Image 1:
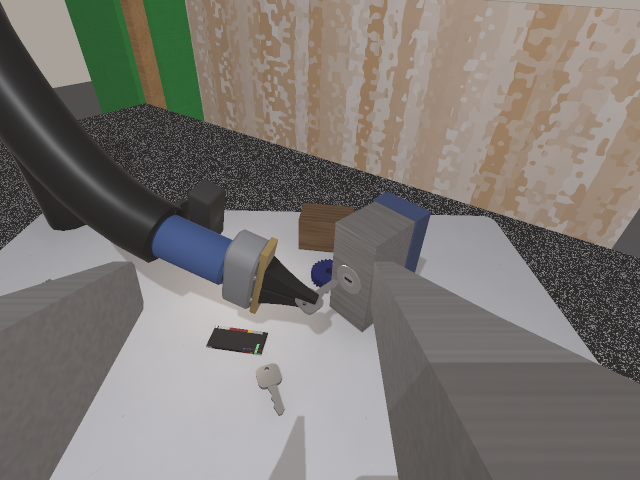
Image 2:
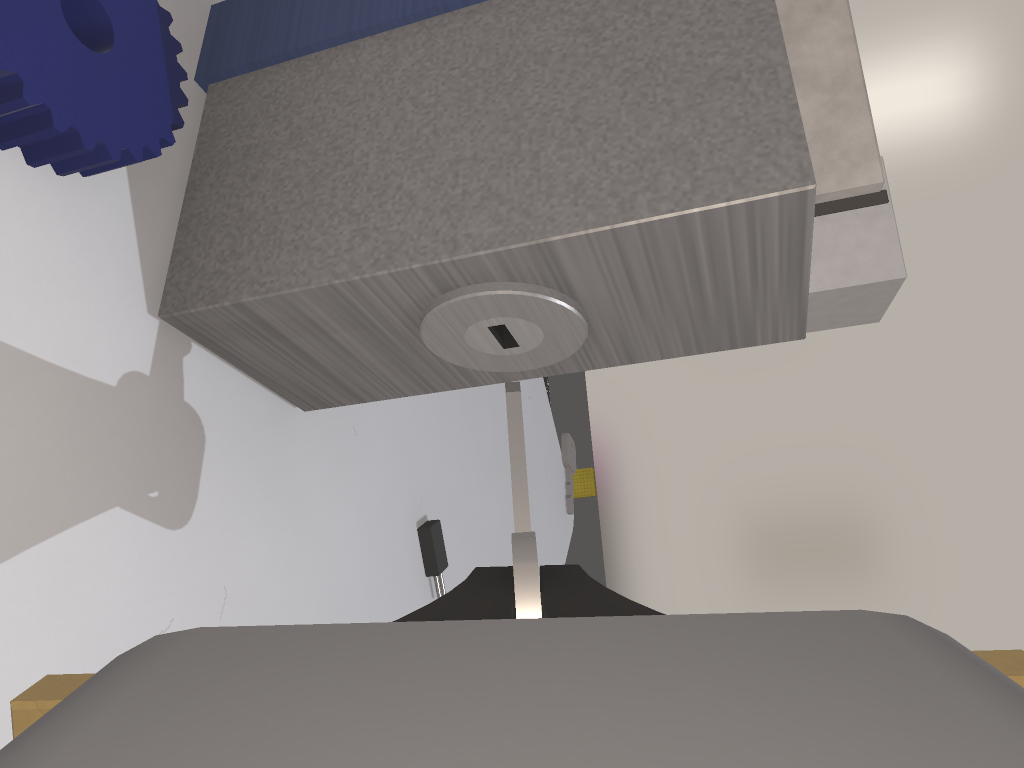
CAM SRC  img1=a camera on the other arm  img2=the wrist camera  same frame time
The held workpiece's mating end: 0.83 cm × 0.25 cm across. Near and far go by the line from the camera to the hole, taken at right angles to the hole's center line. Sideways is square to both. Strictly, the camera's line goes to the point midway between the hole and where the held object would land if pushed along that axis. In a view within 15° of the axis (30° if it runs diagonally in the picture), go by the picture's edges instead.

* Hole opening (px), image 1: x=348, y=280
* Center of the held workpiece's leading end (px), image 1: x=337, y=281
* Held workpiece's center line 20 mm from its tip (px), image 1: x=322, y=292
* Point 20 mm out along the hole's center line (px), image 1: x=333, y=290
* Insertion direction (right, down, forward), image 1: [0.72, -0.40, 0.56]
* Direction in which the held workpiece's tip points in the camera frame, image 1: [0.69, -0.38, 0.61]
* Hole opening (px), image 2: x=504, y=336
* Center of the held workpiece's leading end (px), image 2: x=512, y=384
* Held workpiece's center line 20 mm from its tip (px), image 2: x=520, y=500
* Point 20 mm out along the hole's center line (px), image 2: x=504, y=441
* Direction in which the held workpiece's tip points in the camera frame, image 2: [-0.06, -0.92, 0.39]
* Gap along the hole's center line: 11 mm
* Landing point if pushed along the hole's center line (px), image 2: x=512, y=326
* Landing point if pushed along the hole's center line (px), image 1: x=345, y=276
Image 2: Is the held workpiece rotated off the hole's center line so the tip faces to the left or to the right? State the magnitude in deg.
3° left
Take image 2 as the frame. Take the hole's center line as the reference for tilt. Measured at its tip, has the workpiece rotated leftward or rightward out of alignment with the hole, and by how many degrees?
Leftward, 3°
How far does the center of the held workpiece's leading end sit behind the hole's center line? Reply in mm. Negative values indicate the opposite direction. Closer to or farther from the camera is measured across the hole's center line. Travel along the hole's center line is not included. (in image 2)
-4
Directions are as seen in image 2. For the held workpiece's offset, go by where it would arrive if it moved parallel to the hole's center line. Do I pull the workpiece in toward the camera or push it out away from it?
Push it out away from the camera, 4 mm.
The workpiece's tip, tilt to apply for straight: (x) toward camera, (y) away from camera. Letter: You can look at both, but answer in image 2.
y
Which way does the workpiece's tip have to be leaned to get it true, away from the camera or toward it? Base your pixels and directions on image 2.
Away
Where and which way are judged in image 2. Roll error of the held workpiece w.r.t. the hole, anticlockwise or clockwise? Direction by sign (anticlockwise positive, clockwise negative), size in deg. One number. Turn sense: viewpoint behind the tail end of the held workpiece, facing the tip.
-17
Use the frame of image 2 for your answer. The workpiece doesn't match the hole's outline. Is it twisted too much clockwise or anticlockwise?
clockwise
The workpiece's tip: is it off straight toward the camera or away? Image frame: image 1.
Away, by 4°.
